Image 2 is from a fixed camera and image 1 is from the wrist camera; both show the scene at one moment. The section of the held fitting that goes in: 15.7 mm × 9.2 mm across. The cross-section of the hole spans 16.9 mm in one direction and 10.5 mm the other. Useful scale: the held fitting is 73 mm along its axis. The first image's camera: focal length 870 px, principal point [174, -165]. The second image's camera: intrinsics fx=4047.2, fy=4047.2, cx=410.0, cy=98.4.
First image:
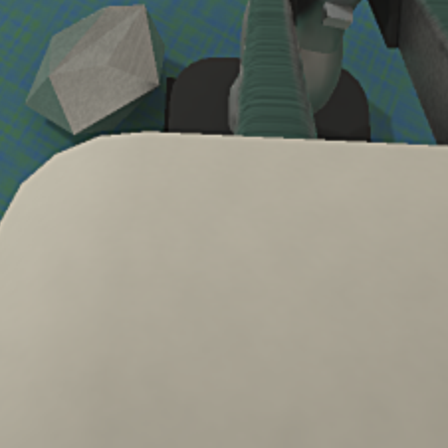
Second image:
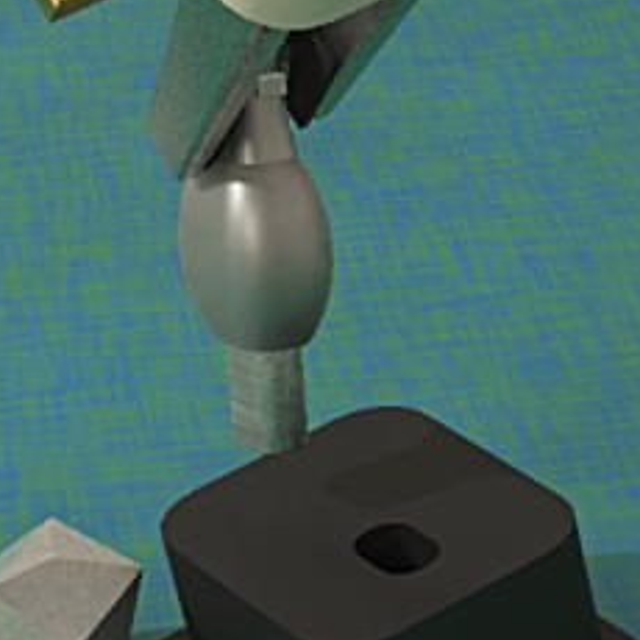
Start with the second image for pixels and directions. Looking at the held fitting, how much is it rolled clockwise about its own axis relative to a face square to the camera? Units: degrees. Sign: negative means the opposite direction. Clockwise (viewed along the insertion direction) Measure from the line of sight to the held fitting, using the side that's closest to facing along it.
-26
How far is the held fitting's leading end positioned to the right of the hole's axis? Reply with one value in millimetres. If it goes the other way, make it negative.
-15.3
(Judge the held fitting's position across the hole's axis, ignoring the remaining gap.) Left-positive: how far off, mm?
15.3 mm
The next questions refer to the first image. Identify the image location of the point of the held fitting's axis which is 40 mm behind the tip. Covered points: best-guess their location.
[300, 27]
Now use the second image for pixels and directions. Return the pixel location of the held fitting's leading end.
[271, 442]
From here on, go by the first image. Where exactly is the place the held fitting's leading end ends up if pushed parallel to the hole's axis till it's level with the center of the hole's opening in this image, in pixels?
[244, 127]
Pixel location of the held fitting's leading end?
[246, 111]
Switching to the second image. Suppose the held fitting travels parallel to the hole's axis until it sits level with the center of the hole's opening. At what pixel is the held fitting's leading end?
[288, 507]
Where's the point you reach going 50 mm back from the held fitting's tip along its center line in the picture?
[246, 139]
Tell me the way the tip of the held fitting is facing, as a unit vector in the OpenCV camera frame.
[0.07, 0.98, 0.19]
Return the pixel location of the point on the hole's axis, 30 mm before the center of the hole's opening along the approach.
[357, 386]
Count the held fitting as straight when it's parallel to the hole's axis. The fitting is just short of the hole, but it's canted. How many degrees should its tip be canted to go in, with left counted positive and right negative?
-9°
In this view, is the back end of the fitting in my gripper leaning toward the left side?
No
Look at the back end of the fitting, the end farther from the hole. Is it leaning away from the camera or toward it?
Away
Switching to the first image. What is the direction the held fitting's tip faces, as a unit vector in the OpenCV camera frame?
[-0.22, 0.66, 0.71]
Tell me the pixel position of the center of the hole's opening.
[265, 235]
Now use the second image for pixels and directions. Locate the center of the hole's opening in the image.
[396, 548]
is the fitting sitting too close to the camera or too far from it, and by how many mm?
too far from the camera, 20.6 mm
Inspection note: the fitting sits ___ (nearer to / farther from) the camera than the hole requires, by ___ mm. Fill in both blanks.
Farther from, 20.6 mm
